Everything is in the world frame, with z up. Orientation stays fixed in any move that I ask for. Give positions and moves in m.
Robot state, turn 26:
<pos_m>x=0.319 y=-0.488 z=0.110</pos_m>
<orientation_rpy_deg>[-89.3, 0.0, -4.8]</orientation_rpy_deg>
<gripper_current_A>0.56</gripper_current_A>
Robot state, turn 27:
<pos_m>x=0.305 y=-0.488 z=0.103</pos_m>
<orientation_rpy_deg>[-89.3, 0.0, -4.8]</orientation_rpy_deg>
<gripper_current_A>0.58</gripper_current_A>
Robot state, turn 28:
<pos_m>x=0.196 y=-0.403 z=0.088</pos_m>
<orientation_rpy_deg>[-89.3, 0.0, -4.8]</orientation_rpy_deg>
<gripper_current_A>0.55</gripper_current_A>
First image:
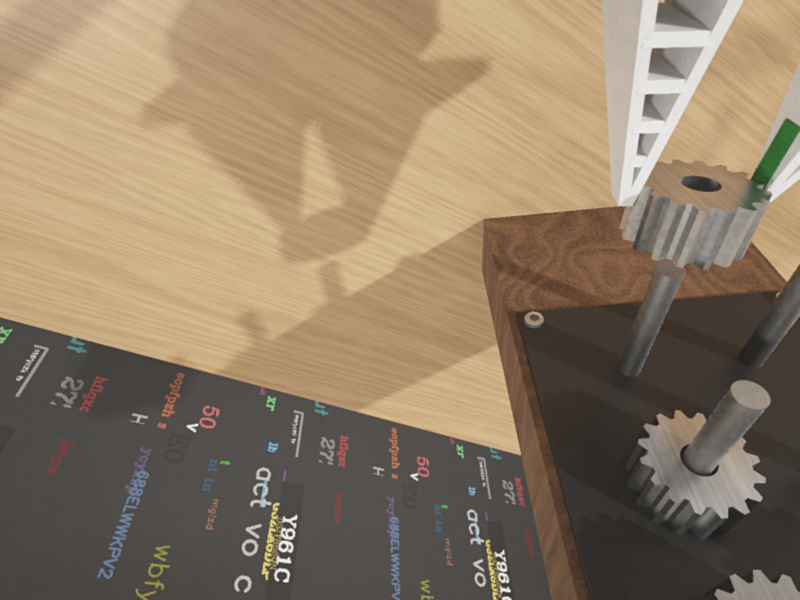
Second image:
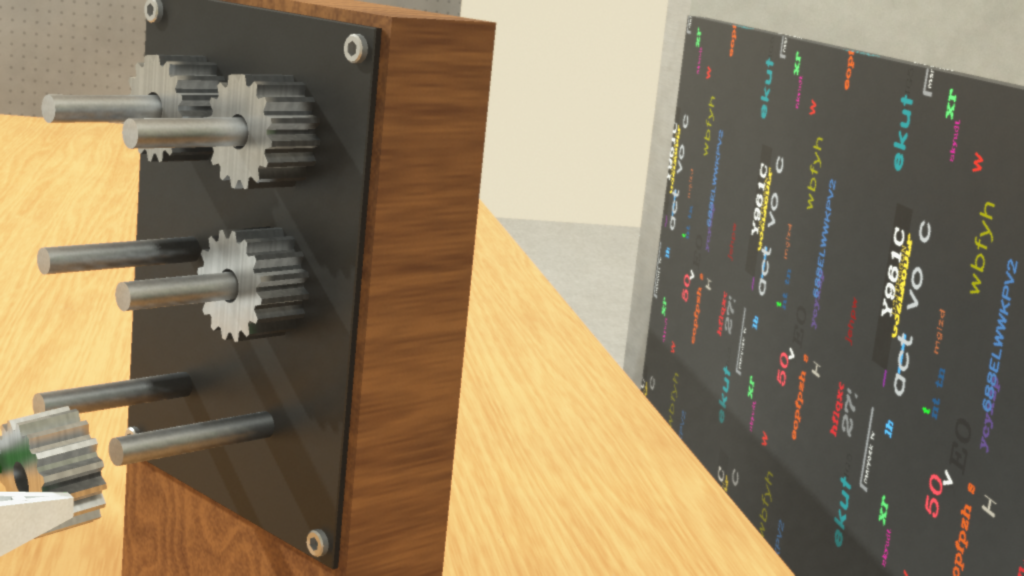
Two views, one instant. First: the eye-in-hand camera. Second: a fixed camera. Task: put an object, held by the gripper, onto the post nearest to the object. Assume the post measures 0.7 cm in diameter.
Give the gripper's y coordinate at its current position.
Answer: -0.403

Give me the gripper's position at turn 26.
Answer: x=0.319 y=-0.488 z=0.110
